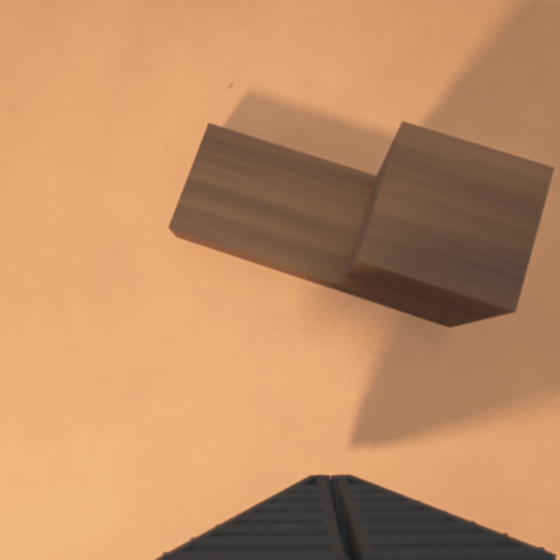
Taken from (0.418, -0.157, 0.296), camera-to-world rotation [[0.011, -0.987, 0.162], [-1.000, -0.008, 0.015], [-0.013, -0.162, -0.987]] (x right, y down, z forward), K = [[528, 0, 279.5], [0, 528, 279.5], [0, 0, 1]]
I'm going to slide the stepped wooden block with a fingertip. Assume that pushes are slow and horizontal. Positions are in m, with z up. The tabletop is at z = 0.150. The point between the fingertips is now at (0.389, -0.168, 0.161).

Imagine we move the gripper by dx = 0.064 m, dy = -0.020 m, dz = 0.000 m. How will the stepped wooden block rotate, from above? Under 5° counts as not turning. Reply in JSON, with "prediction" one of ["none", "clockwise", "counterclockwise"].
{"prediction": "counterclockwise"}

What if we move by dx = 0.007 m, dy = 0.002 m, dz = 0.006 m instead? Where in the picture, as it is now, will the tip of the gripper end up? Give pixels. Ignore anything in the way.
(325, 465)

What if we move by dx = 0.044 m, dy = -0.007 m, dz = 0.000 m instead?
(356, 307)
